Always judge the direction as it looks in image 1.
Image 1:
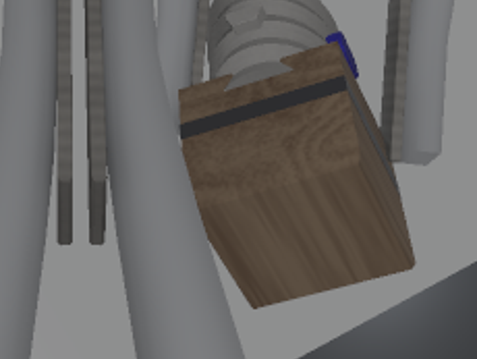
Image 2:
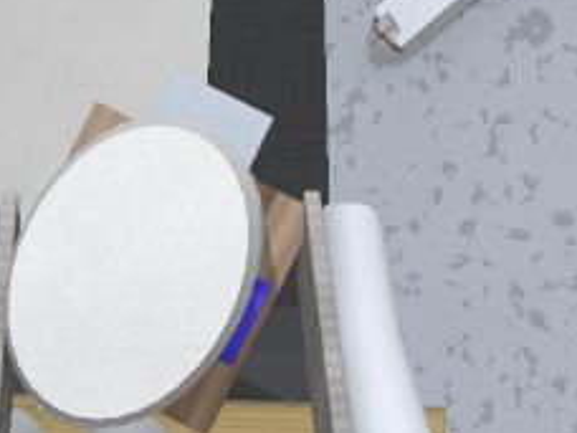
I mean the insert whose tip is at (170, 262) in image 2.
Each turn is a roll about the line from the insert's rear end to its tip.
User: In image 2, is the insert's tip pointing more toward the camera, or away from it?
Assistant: away

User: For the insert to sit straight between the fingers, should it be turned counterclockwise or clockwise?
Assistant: clockwise

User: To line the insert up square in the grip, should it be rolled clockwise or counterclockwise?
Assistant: clockwise
